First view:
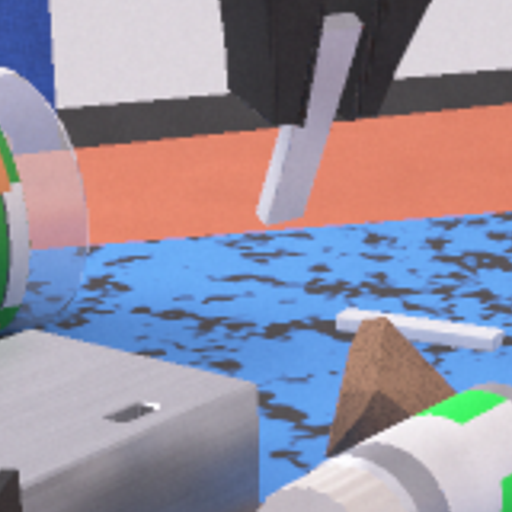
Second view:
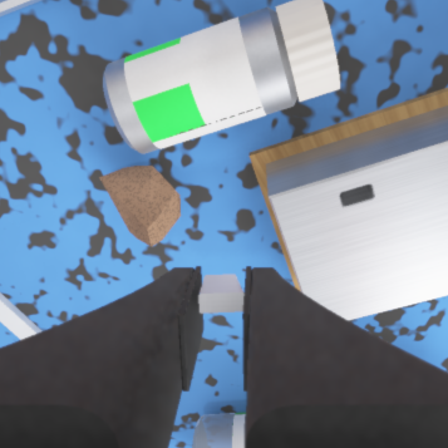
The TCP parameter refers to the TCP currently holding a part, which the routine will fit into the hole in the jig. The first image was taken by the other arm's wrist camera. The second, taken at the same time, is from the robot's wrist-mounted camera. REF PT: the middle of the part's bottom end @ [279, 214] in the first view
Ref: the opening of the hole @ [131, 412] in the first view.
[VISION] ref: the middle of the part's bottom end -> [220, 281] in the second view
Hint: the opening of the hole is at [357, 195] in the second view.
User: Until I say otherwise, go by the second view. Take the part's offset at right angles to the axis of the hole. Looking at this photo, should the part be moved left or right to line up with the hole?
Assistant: It should be moved right.

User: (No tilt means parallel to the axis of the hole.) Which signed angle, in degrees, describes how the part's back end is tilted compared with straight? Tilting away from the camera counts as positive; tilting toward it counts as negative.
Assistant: -29°

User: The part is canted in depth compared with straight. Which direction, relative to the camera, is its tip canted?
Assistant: Away from the camera

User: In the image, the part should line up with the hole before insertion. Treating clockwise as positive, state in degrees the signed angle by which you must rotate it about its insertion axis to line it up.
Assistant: -18°

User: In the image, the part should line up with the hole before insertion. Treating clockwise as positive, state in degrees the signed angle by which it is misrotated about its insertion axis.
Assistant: +18°

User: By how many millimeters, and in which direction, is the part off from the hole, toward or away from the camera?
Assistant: 6 mm away from the camera

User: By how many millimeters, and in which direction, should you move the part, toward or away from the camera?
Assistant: 6 mm toward the camera
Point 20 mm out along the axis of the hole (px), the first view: [126, 300]
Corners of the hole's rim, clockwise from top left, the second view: [339, 193], [371, 183], [374, 198], [342, 207]
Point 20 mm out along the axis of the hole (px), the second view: [370, 228]
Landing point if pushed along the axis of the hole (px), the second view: [223, 233]
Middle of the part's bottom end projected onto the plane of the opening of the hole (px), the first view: [280, 351]

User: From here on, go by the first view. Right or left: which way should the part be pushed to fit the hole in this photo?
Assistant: It should be pushed to the left.

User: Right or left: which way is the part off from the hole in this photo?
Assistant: It's off to the right.
